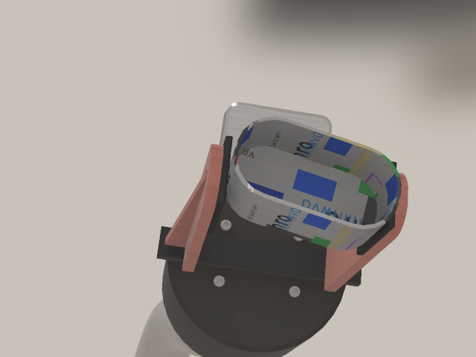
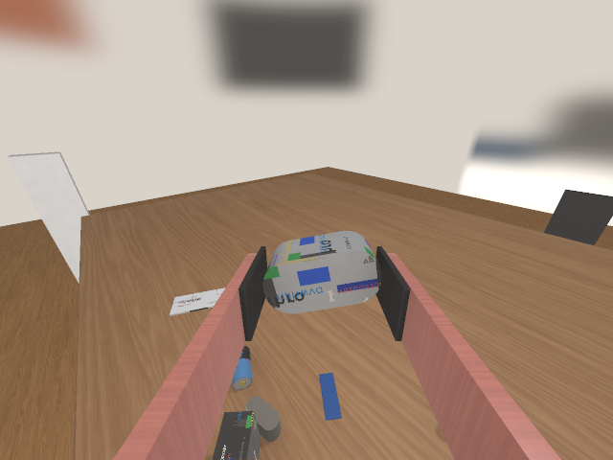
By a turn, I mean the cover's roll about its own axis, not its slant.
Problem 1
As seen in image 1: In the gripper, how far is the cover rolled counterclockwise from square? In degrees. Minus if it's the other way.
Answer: -11
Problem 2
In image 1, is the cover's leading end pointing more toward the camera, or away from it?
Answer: toward
